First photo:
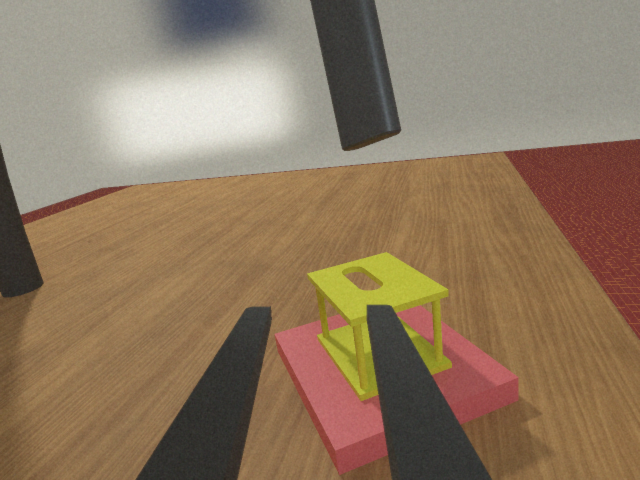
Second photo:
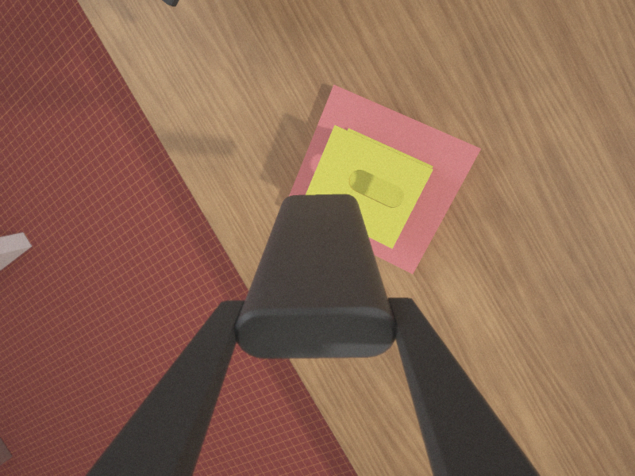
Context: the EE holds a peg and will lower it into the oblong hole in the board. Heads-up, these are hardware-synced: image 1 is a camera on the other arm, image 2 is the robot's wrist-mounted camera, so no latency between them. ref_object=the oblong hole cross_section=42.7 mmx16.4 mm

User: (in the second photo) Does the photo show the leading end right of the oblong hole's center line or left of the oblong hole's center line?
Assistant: Left
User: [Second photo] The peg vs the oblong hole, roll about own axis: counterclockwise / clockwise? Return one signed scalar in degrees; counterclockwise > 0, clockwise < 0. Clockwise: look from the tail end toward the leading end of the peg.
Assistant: 24
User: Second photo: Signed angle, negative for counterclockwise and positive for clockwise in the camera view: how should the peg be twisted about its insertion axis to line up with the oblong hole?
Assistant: 24°
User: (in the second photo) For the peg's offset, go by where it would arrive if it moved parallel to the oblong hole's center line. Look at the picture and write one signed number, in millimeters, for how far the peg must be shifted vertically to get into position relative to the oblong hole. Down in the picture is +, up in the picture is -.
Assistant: -2 mm
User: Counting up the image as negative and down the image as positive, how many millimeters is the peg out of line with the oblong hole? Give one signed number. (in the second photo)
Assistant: +2 mm
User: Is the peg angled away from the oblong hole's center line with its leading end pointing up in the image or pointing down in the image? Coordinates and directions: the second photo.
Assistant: Up
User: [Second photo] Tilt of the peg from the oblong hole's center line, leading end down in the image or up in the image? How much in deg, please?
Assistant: 7° up
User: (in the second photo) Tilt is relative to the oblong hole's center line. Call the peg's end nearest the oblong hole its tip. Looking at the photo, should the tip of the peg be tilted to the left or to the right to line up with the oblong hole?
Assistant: To the right.
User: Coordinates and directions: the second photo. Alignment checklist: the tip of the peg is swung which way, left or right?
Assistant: left
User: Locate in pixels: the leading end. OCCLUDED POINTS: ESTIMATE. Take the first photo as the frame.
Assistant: (370, 142)
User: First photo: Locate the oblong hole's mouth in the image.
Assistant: (361, 277)
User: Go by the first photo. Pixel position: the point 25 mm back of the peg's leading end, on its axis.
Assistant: (361, 99)
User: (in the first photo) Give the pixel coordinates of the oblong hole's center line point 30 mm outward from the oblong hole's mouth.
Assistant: (356, 235)
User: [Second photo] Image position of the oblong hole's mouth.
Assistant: (375, 188)
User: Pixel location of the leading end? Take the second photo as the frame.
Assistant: (319, 207)
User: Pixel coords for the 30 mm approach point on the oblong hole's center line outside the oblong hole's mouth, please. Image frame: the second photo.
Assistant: (369, 193)
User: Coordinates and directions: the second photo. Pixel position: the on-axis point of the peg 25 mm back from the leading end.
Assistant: (319, 222)
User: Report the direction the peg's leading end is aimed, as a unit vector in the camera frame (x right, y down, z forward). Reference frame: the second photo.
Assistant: [0.02, -0.34, 0.94]
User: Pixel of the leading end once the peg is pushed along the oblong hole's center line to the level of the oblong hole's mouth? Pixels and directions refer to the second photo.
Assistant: (351, 190)
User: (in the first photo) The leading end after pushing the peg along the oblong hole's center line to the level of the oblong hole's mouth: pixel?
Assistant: (384, 282)
